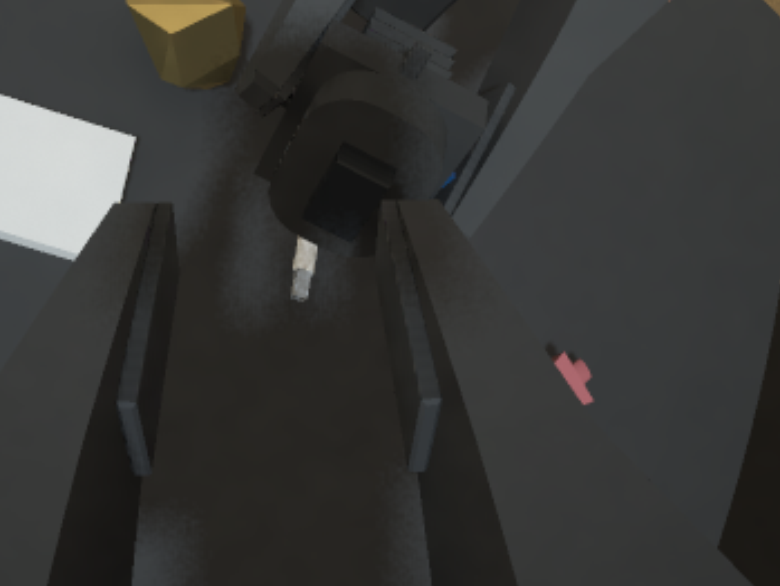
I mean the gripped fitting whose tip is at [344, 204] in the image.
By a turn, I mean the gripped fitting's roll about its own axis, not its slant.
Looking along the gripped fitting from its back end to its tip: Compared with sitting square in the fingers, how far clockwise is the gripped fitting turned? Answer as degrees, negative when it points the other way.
13
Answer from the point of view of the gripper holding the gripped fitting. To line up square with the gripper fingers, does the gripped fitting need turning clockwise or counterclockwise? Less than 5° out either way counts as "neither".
Counterclockwise
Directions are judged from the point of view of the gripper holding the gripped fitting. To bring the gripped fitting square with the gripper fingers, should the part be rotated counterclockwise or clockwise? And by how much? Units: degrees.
13° counterclockwise
